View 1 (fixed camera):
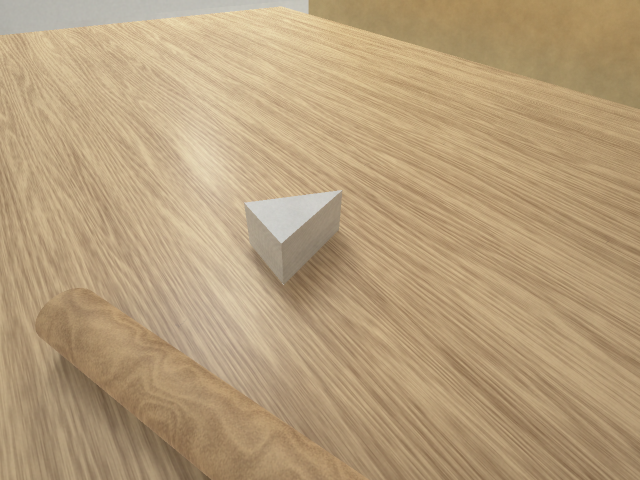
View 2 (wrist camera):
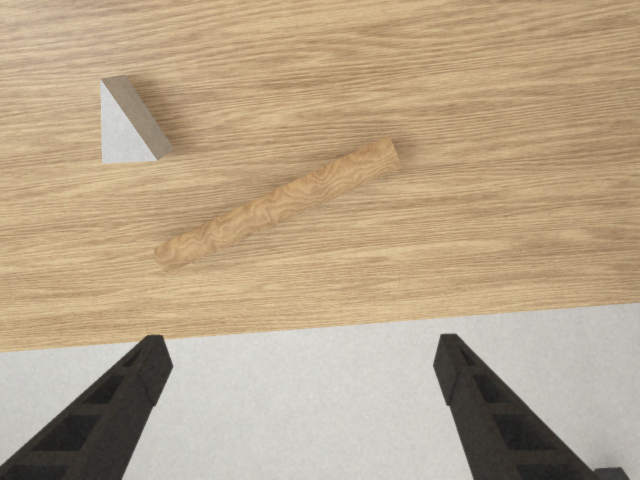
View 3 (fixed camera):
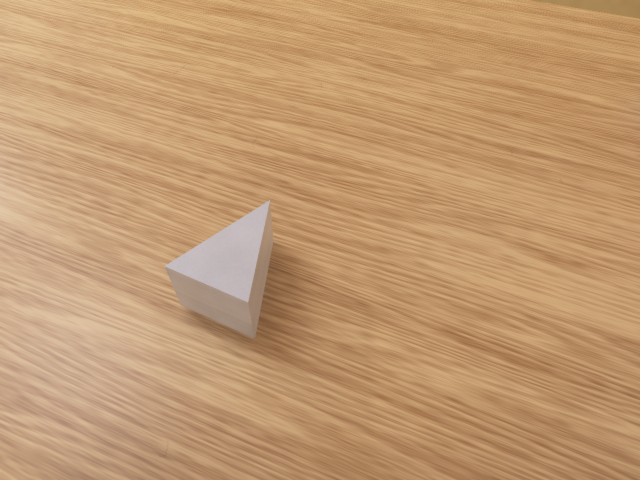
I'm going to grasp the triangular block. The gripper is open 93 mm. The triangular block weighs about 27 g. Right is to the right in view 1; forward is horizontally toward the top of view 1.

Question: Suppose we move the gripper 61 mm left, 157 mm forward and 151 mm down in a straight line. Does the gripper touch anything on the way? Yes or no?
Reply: Yes
